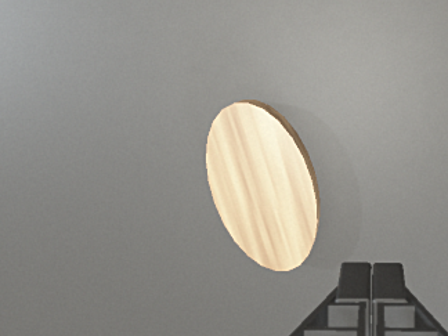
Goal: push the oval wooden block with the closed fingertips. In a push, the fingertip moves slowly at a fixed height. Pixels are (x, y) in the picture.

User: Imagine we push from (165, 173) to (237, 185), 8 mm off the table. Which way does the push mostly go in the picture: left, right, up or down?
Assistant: right

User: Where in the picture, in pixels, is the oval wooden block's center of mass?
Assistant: (266, 187)

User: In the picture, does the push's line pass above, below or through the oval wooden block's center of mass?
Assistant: Through it

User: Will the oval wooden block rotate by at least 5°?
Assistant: No
